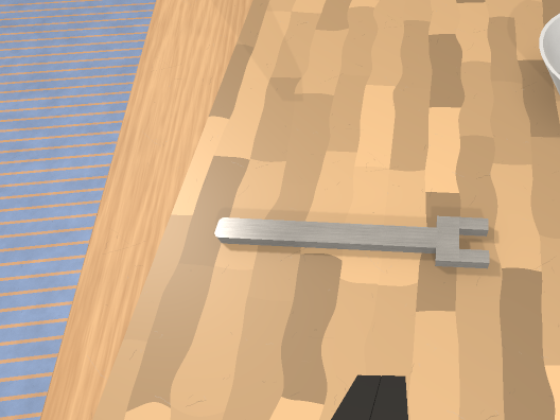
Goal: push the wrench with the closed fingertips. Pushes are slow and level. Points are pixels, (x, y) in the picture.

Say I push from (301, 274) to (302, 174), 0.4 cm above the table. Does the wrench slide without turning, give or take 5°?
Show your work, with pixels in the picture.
In the picture, it goes mostly up.
The center of mass is at (365, 237).
The push's line passes left of the center of mass.
Pushing up, left of the center of mass, turns it clockwise.
Answer: No
